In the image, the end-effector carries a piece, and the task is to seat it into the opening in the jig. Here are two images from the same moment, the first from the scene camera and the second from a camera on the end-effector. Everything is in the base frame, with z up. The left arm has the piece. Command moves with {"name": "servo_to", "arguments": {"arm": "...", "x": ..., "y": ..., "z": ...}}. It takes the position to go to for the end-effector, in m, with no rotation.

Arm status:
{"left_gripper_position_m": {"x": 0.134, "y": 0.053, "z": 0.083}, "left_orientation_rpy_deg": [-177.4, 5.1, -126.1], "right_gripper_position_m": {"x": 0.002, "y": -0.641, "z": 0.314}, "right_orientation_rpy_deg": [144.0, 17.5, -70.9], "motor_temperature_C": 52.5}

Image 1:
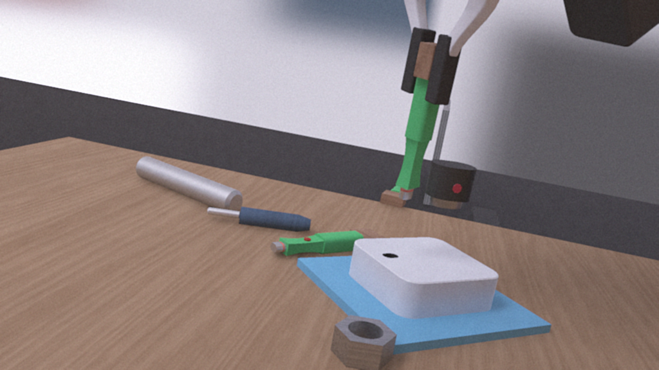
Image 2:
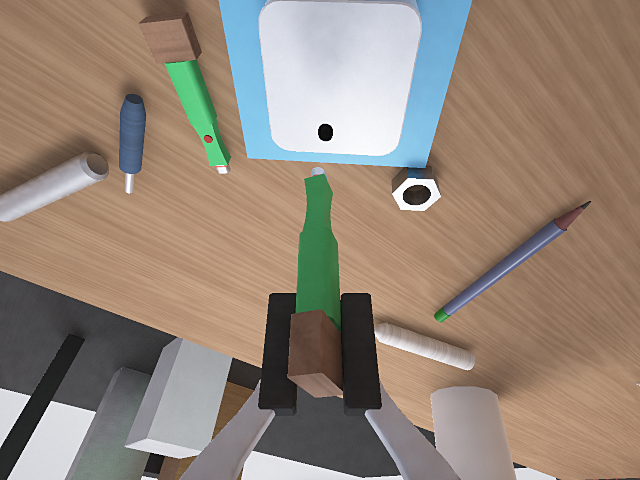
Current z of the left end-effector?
0.083 m

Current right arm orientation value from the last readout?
[144.0, 17.5, -70.9]

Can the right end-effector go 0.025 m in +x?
{"name": "servo_to", "arguments": {"arm": "right", "x": 0.027, "y": -0.641, "z": 0.314}}
